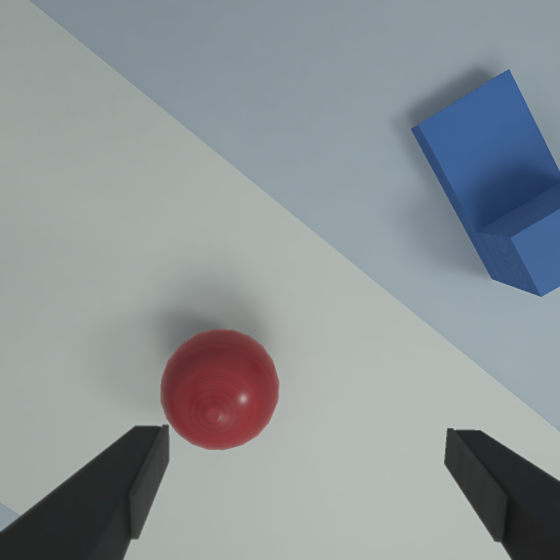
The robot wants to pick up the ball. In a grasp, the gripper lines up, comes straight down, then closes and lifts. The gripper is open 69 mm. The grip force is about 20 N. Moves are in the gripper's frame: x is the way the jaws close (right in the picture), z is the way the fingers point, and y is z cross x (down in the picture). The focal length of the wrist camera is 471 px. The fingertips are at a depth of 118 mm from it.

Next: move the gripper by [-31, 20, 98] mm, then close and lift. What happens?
It's held firmly, and lifts cleanly.

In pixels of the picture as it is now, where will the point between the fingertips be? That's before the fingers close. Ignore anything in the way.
[224, 375]

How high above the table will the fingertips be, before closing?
13 mm
